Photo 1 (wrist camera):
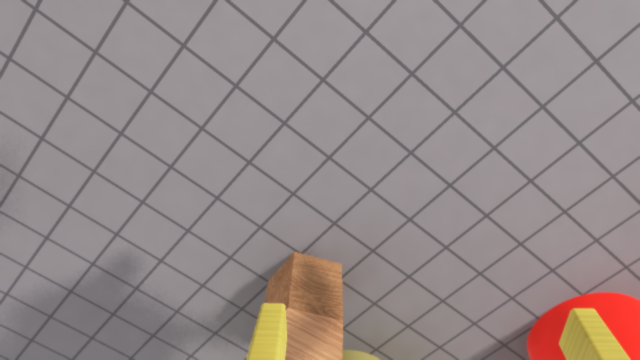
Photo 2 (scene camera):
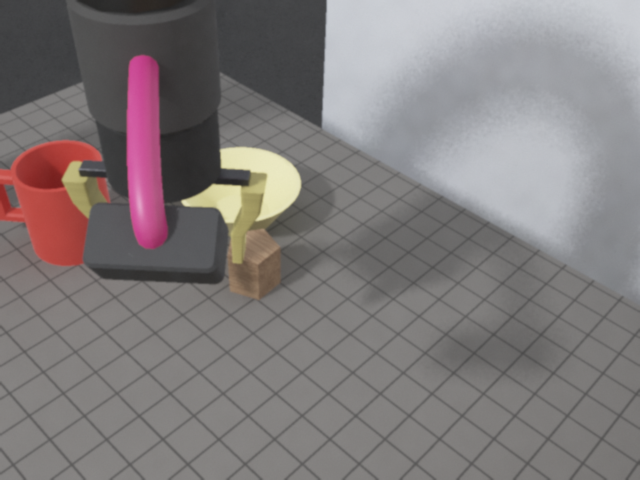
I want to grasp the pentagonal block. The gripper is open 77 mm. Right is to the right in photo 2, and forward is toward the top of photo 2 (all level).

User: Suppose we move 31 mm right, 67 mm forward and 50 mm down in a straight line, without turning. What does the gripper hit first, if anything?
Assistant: Nothing
